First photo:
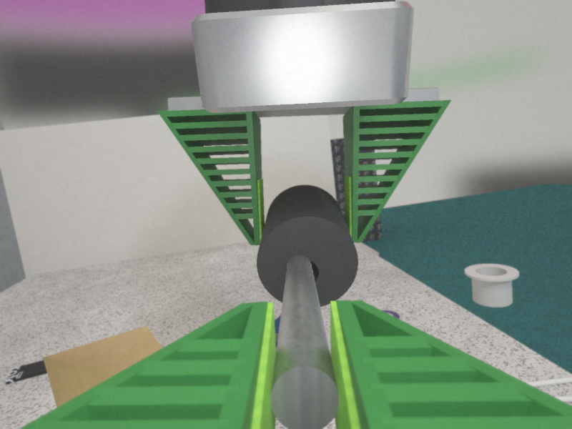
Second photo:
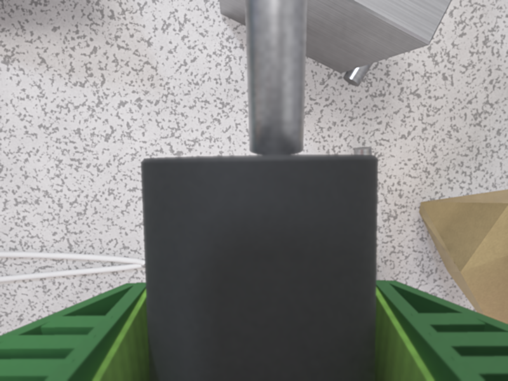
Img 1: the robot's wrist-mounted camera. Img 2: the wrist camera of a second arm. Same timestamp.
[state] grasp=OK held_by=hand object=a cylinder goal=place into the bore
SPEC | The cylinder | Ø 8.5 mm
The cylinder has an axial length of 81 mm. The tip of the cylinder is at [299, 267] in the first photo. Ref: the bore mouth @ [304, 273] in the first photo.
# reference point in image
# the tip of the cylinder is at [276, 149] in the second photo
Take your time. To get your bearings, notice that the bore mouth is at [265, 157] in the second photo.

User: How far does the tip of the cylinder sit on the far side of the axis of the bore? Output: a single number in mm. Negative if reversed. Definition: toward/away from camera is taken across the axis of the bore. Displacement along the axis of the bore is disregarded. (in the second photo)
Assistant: -3.0

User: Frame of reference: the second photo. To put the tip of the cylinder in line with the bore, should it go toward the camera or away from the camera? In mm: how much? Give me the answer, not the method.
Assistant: away, 3.0 mm

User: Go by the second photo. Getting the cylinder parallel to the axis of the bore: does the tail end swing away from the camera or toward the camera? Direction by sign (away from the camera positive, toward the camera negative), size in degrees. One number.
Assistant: 15

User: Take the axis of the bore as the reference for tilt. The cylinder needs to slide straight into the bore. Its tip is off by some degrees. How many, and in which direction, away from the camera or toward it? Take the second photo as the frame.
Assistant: 15 degrees, away from the camera.
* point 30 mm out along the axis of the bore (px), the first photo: [306, 324]
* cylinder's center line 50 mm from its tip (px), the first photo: [301, 316]
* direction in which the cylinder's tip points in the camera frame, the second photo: [0.02, 0.94, 0.33]
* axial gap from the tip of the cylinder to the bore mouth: 1.2 mm
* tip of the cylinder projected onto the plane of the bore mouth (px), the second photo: [276, 157]
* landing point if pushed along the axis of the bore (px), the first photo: [299, 265]
